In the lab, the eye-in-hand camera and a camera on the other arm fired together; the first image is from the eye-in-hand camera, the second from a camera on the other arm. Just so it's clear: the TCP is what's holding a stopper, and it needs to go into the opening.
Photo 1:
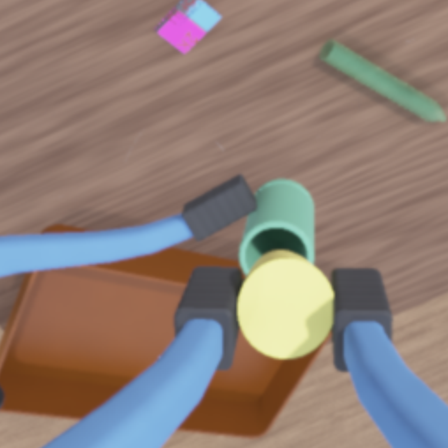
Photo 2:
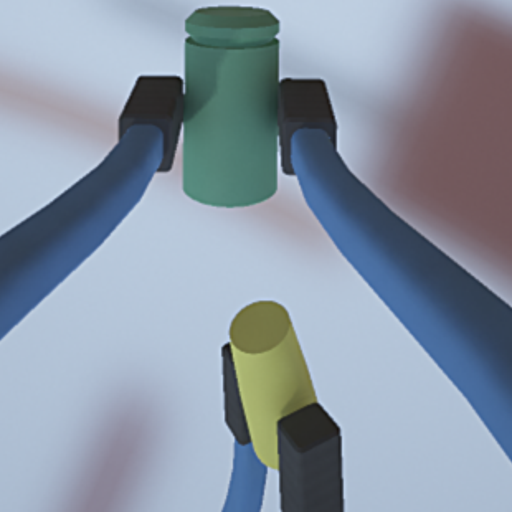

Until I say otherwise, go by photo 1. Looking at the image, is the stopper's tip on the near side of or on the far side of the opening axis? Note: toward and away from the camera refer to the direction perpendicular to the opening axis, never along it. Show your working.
Photo 1: tip at [280, 282], opening at [276, 256]
Photo 2: tip at [259, 325], opening at [229, 187]
Let g be the gap along the axis, d the offset away from photo 1's camera, and s the offset to the right in photo 1
s ≈ 1.3 mm
In photo 1 it looks 4.7 mm out along the axis: 0.42 g + 0.91 d - 0.01 s = 4.7
In photo 2 it looks 24.4 mm out along the axis: 0.93 g + 0.2 d - 0.32 s = 24.4
Solving: g = 28.4 mm, d = -7.9 mm
=> Near side

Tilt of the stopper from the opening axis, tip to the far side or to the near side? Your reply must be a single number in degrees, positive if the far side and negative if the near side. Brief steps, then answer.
Tip at [280, 282]
20 mm back along its center line: [284, 301]
If it were straight, that would be at [274, 340]
The difference has a component of 36.5 px to the near side
At about 5.63 px/mm, that's 36.5 / 5.63 = 6.5 mm
Its tail end leans asin(6.5 / 20) = 19° that way, so its tip points to the far side
=> 19
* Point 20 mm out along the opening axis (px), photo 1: [271, 298]
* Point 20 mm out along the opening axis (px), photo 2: [228, 297]
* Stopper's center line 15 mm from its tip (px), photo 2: [276, 387]
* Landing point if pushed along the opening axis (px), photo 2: [261, 176]
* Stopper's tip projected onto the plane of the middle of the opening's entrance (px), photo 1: [285, 224]

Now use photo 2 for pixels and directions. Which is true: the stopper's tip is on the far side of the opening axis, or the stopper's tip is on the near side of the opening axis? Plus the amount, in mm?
5.7 mm to the far side

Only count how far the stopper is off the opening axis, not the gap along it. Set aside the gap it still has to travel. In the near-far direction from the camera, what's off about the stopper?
It's too far from the camera.
